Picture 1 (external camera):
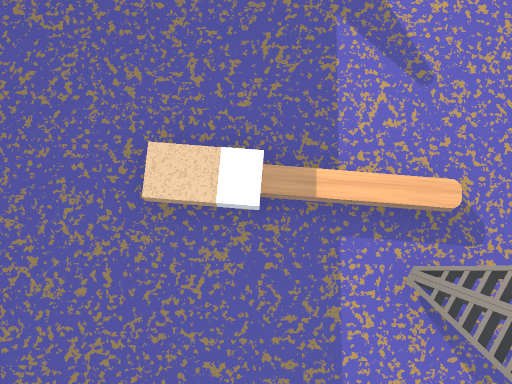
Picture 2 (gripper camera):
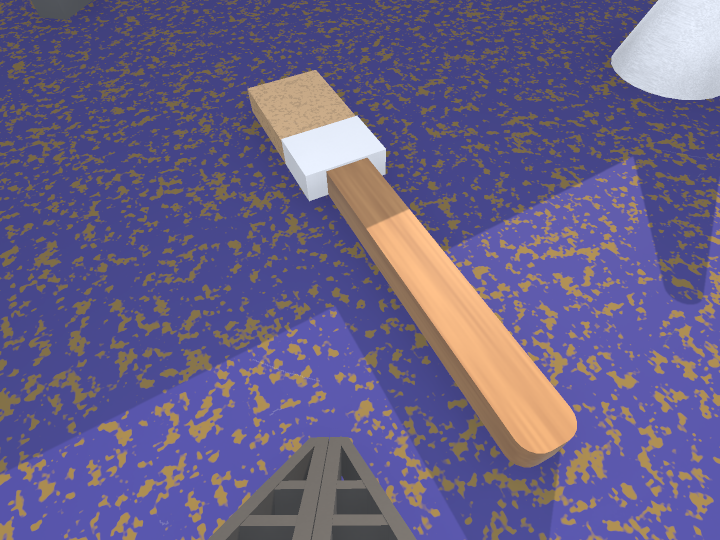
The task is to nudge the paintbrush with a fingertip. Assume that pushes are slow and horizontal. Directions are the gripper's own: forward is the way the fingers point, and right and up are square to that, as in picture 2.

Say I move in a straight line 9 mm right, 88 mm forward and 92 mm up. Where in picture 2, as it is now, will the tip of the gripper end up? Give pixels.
(360, 144)

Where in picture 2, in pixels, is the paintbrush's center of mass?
(358, 191)

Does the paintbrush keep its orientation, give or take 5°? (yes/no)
yes

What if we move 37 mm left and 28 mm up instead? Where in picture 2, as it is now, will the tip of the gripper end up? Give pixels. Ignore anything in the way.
(183, 345)

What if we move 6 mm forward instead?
(331, 441)
